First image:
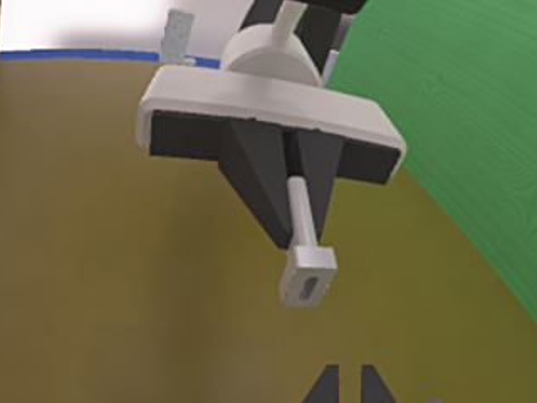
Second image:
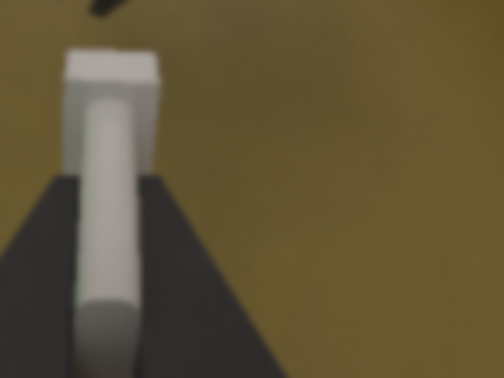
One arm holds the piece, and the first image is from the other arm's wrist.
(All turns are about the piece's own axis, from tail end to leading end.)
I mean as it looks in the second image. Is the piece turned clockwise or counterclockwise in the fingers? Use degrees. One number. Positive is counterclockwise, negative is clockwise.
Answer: -2
